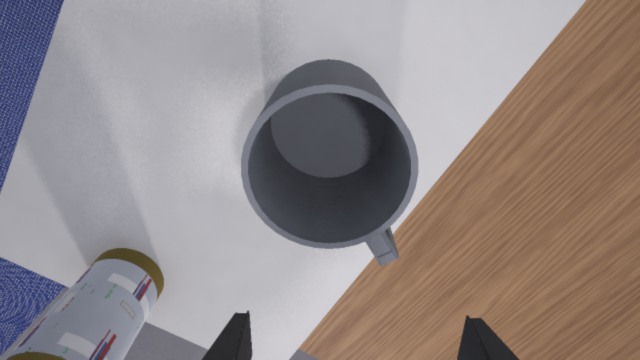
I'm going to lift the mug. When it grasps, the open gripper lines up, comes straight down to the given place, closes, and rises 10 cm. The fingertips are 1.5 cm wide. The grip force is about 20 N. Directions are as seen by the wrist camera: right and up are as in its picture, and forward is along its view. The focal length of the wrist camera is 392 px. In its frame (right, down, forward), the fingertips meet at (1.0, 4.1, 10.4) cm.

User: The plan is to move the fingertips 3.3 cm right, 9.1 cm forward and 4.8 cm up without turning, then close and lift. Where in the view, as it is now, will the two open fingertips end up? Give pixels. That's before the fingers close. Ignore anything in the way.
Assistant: (348, 165) and (460, 168)

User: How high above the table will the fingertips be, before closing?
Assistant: 7.9 cm

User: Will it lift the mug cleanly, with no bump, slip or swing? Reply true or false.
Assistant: true
